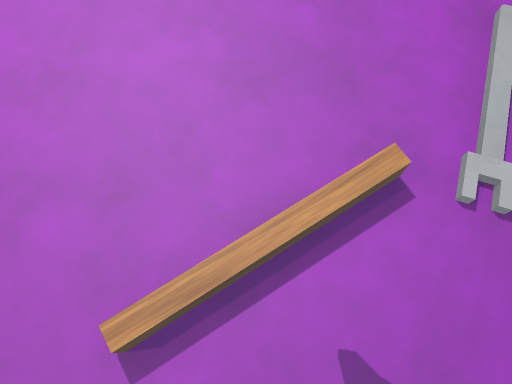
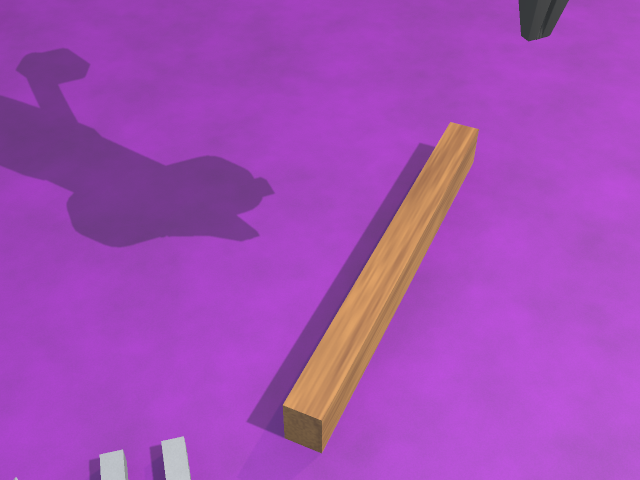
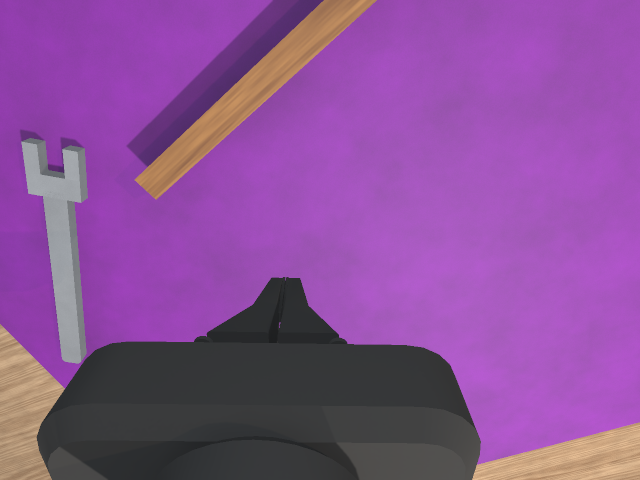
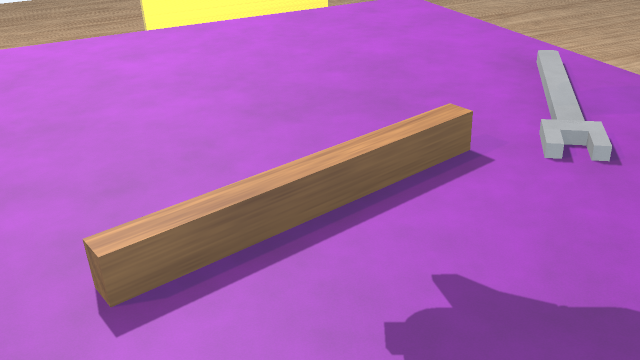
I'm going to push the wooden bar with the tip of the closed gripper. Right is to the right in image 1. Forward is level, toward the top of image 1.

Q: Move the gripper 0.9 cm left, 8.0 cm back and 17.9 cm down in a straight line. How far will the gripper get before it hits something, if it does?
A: About 17.7 cm
